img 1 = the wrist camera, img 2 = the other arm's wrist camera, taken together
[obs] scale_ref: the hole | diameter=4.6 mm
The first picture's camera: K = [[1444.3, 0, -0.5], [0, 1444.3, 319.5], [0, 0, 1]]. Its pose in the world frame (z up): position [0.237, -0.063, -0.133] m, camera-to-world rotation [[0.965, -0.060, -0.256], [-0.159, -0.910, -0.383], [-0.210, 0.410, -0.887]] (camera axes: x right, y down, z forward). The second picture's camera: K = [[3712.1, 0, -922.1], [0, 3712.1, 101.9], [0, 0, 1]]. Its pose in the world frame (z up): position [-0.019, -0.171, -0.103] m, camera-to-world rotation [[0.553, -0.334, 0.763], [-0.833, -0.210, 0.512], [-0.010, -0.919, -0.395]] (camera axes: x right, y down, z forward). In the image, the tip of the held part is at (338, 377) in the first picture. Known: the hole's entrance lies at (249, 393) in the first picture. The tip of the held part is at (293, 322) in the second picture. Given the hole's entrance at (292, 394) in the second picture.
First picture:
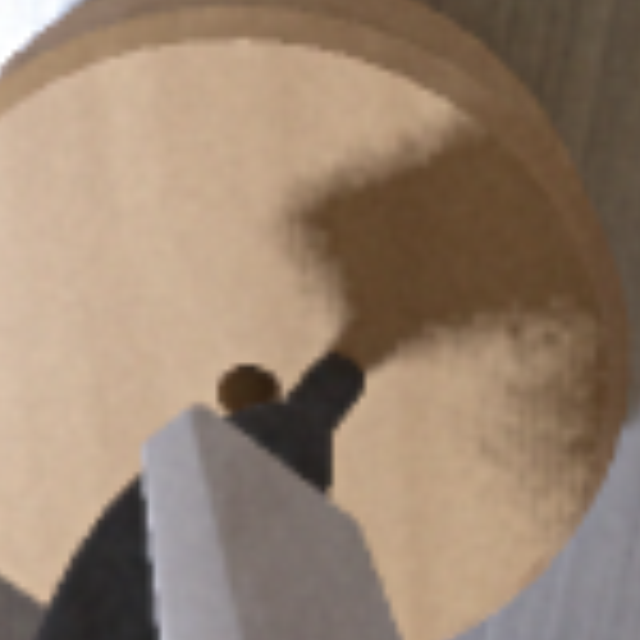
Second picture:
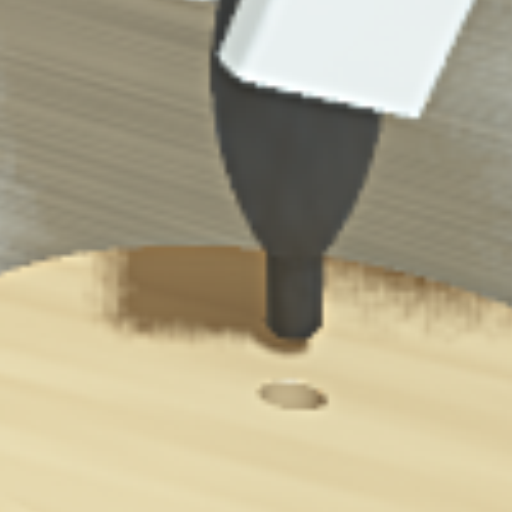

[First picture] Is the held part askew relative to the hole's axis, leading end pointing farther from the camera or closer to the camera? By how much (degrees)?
closer, 2.9°

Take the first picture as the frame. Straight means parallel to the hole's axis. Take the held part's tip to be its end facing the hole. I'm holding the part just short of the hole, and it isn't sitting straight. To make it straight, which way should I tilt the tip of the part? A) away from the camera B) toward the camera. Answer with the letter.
A

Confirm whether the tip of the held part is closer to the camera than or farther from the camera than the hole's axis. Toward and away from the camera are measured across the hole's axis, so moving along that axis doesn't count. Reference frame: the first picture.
closer

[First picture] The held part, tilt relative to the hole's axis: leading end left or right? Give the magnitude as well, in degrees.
right, 19.4°

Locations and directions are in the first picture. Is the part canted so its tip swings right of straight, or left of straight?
Right

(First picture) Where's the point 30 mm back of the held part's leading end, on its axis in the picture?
(150, 616)

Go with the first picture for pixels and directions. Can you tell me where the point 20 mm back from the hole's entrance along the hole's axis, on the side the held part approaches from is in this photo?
(231, 541)

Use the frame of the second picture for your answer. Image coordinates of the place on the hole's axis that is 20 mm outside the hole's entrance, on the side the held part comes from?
(326, 140)

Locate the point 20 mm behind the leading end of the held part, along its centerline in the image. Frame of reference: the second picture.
(297, 118)

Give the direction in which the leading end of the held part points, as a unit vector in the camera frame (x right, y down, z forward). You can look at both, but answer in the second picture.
[0.19, 0.75, 0.63]

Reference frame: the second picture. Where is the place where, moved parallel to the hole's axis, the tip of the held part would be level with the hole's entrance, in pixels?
(289, 352)

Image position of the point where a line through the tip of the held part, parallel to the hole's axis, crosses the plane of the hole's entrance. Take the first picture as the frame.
(338, 362)
